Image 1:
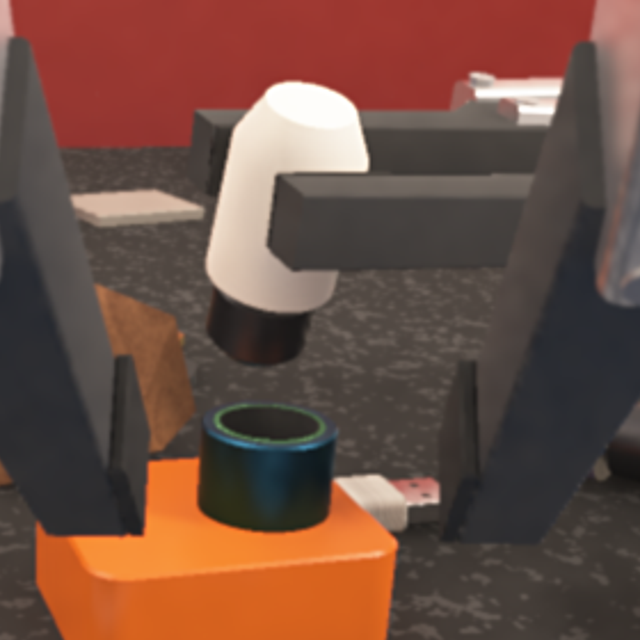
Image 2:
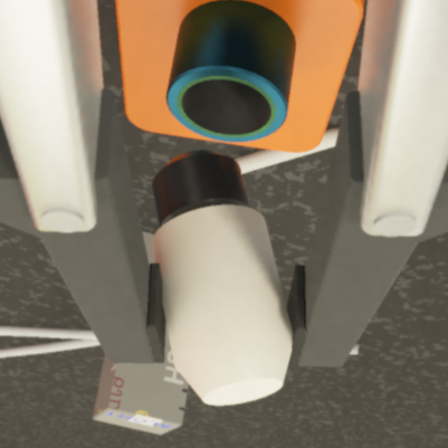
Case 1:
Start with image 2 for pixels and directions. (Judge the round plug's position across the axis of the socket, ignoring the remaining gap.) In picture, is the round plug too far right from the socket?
No

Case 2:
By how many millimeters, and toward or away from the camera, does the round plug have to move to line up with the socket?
3 mm toward the camera.

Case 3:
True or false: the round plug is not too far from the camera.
False

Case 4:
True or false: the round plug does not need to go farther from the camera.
True

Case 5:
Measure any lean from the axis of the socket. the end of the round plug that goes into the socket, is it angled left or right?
left

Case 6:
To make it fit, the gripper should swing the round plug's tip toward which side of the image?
Right

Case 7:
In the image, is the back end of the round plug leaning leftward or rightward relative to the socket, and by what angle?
Rightward, 19°

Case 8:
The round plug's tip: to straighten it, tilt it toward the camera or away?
Toward, by 2°.
